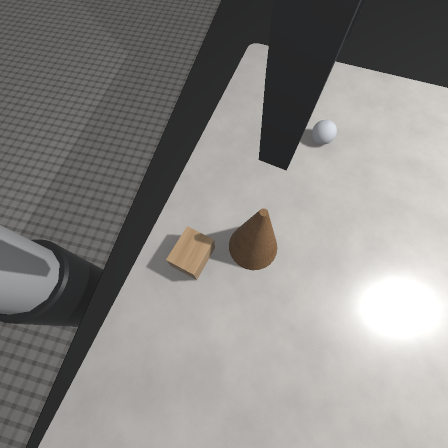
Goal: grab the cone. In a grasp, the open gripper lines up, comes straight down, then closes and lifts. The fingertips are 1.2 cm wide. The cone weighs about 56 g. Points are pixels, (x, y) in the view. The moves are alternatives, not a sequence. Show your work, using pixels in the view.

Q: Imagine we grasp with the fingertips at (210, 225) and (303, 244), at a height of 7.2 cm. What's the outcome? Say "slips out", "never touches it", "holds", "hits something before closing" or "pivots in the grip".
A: Way in: clear.
The fingers overlap it by 1.0 cm from their tips.
They meet a corner or a slope.
That's too steep for friction to hold.
Answer: slips out

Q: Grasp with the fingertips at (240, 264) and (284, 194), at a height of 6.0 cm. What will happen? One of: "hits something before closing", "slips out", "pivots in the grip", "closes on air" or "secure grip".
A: Way in: clear.
The fingers overlap it by 3.3 cm from their tips.
Width at the pads: 2.5 cm
Once gripped, the pads press on it about 15° from head-on.
Weight: about 56 g
Center of mass: (255, 238), 0.4 cm horizontally from the middle of where it's gripped
The pads can hold that.
Answer: secure grip

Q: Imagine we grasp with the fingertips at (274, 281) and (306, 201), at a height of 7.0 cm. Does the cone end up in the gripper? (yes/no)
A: Way in: clear.
Between the pads: nothing. They close 1.6 cm to the side of it.
Answer: no
